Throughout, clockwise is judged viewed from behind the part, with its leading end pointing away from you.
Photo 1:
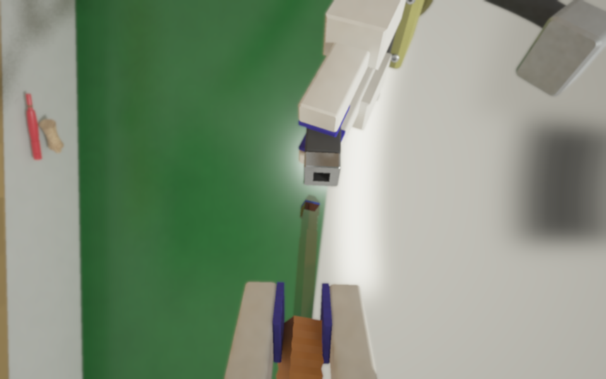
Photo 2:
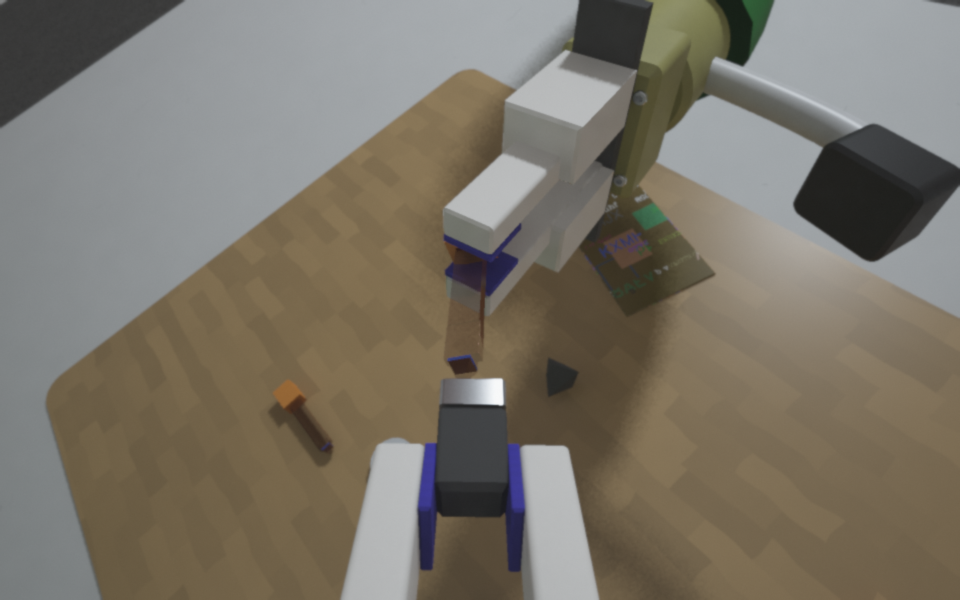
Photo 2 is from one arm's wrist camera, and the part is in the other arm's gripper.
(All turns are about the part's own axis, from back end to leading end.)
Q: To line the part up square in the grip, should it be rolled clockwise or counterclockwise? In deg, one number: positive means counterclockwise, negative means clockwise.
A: +18
